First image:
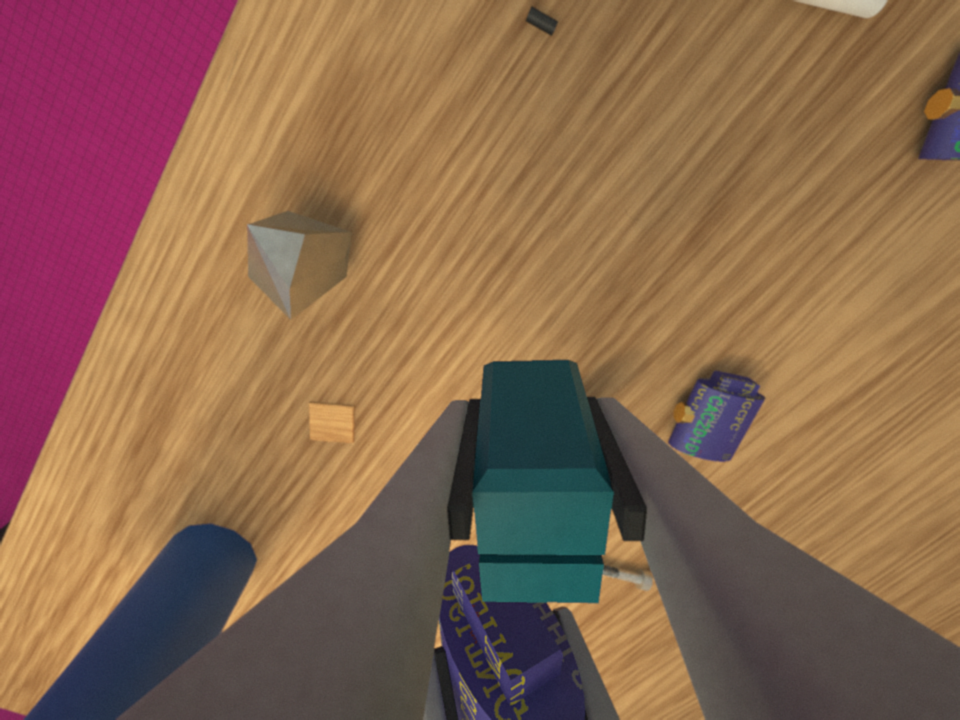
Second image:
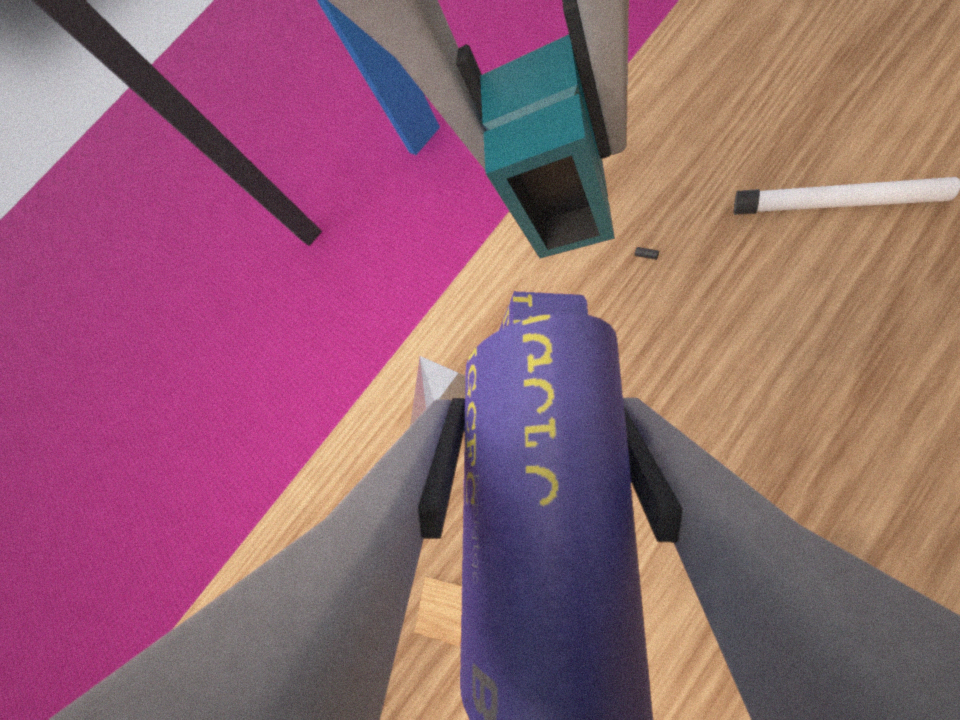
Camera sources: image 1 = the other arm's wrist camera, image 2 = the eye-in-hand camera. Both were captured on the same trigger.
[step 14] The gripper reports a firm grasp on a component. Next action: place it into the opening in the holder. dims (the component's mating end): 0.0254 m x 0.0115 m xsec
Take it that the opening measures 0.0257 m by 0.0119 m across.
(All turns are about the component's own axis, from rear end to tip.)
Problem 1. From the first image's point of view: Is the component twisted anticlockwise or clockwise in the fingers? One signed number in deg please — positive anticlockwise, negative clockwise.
10.4
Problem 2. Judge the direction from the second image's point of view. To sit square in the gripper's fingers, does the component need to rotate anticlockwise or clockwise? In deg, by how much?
10.4° anticlockwise
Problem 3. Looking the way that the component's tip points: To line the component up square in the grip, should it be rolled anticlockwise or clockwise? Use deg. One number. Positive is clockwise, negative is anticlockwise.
-10.4
